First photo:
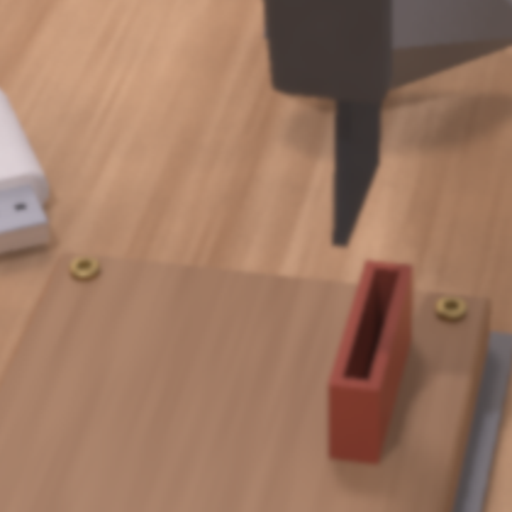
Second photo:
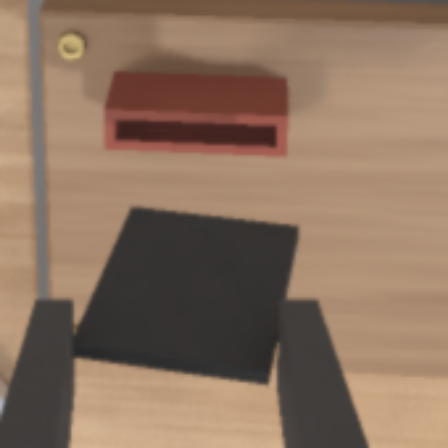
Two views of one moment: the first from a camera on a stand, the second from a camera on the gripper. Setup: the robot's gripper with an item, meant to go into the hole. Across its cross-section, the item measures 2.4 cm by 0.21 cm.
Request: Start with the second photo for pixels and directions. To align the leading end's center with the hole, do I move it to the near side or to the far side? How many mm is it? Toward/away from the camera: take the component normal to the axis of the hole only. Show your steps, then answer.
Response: The second photo: leading end at [214, 221], hole at [195, 133]
The first photo: leading end at [356, 204], hole at [371, 322]
Let g be the gap along the axis, d the offset away from the second photo's camera, and s the offset to the right in the second photo
s ≈ 4.2 mm
In the second photo it looks 11.9 mm out along the axis: 0.48 g + 0.88 d - 0.02 s = 11.9
In the first photo it looks 15.7 mm out along the axis: 0.78 g + 0.16 d - 0.6 s = 15.7
Solving: g = 23.2 mm, d = 1.0 mm
=> Near side, 1.0 mm

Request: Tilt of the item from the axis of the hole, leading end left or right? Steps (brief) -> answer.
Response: Leading end at [214, 221]
30 mm back along its center line: [171, 354]
If it were straight, that would be at [202, 358]
The difference has a component of 31.7 px left
At about 8.37 px/mm, that's 31.7 / 8.37 = 3.8 mm
Its tail end leans asin(3.8 / 30) = 7° that way, so its leading end points right
=> Right

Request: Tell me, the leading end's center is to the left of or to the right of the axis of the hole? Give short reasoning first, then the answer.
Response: Leading end at [214, 221], hole at [195, 133]
Gap along the axis ≈ 23.1 mm
Pushed straight in, it lands at [221, 142]
Its miss has a component of 26.6 px right
Scale that way ≈ 6.34 px/mm
Offset = 26.6 / 6.34 = 4.2 mm
=> Right

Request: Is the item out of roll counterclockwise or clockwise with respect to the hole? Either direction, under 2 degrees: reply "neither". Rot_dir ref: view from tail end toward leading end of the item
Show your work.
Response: Across its leading end, its midline runs from [131, 211] to [299, 231]
Matched to the hole, that would run from [131, 211] to [299, 231]
So it's rolled about 0°
=> neither
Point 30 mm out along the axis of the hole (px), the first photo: [372, 145]
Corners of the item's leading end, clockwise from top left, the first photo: [365, 163], [380, 165], [347, 248], [331, 247]
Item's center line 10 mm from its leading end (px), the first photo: [358, 137]
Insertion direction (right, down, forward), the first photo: [0.03, 0.76, 0.65]
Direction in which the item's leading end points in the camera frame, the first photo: [0.00, 0.84, 0.55]
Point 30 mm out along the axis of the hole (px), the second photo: [182, 238]
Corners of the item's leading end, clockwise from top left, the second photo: [131, 205], [299, 224], [298, 238], [131, 218]
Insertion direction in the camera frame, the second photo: [0.09, -0.32, 0.94]
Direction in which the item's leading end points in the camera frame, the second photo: [0.21, -0.32, 0.92]
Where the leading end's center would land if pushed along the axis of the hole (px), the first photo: [357, 339]

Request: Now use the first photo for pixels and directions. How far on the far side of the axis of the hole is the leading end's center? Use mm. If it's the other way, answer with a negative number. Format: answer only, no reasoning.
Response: -3.8

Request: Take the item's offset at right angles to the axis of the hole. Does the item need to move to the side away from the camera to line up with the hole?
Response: Yes
